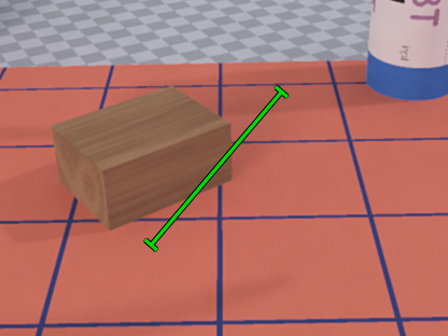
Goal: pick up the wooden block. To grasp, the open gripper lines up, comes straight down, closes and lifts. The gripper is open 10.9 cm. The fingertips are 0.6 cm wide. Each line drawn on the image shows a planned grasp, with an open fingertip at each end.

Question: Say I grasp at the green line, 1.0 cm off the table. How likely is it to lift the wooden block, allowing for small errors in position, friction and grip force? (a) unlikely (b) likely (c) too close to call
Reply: a
